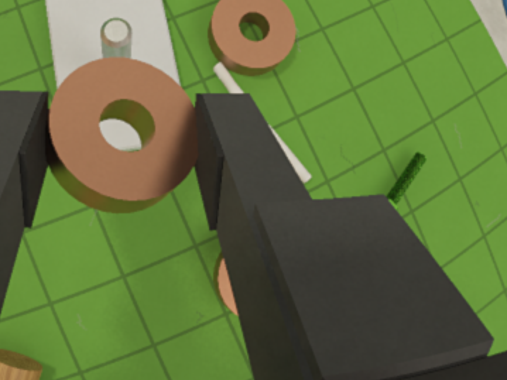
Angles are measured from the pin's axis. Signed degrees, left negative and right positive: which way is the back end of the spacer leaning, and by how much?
+15°

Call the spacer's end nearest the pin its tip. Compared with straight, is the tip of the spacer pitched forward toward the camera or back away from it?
The tip is pitched forward toward the camera.

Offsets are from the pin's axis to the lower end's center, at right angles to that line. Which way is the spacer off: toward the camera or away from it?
Toward the camera, 36.4 mm.

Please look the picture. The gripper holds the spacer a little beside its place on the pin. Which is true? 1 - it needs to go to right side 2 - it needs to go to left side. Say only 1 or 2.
1

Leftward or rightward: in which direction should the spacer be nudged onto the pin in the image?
Rightward
